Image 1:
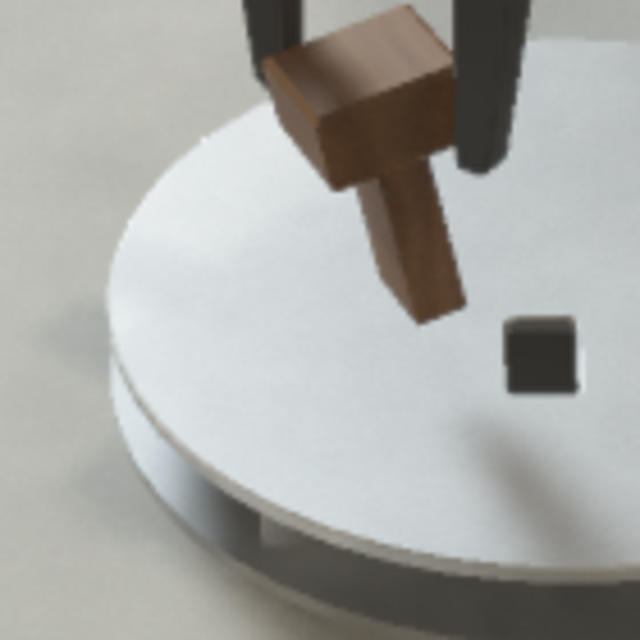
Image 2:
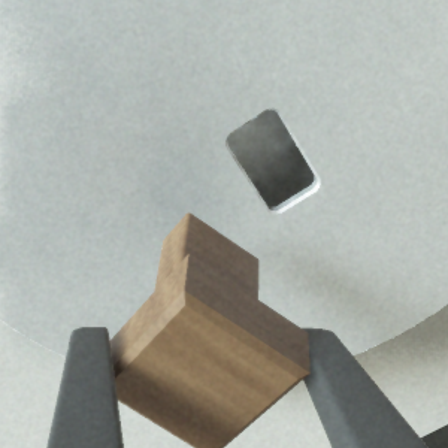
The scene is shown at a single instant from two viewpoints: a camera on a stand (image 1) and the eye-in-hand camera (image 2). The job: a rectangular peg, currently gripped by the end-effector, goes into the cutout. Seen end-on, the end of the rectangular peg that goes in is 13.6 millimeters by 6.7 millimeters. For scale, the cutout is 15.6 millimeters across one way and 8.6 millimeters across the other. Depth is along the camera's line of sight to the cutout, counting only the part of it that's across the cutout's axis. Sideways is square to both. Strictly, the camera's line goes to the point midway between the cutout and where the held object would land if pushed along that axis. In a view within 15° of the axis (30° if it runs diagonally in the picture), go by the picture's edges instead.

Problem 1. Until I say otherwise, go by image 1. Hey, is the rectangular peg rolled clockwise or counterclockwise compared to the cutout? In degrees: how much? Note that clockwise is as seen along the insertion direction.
Counterclockwise, 22°
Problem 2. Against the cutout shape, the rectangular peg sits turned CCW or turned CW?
CCW
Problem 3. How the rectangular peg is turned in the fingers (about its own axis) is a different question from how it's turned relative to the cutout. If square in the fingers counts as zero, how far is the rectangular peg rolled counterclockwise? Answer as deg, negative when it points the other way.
-31
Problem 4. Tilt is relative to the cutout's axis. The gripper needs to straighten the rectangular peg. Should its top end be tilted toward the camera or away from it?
toward
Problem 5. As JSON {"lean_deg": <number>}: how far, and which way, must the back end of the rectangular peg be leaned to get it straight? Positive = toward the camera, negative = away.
{"lean_deg": 2}
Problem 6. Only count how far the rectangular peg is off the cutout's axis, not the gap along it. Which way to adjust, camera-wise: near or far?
Far.
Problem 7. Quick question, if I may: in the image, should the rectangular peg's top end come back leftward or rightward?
It should come back 12° rightward.
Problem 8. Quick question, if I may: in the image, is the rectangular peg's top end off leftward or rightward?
It is off 12° leftward.
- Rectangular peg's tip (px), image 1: (423, 291)
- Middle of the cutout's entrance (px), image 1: (542, 355)
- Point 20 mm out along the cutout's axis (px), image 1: (543, 218)
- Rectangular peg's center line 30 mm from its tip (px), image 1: (366, 78)
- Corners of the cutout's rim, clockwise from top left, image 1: (506, 317), (577, 317), (580, 394), (507, 394)
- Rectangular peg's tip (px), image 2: (210, 251)
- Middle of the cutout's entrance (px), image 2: (273, 163)
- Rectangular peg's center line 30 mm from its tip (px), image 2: (199, 372)
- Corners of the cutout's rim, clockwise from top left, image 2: (224, 139), (274, 106), (321, 185), (272, 215)
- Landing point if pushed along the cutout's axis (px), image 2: (200, 221)
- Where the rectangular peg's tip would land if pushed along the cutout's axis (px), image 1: (423, 364)
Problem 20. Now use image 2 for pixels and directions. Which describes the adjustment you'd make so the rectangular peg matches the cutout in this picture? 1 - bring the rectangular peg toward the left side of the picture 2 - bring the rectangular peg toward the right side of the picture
2
